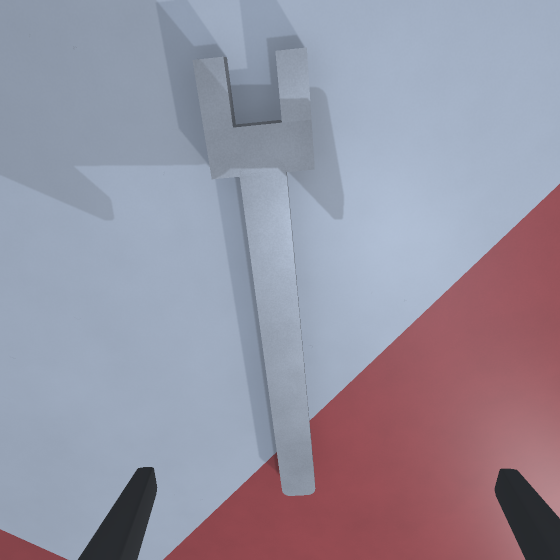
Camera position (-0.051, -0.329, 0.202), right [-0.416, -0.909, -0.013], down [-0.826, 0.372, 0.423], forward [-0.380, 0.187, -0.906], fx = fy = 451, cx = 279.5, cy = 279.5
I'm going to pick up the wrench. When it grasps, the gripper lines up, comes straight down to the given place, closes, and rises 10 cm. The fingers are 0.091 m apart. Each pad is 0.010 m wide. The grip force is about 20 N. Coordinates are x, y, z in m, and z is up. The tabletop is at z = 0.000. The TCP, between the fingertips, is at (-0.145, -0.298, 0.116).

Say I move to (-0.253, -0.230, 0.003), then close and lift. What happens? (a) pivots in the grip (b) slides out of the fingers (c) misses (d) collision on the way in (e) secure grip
a
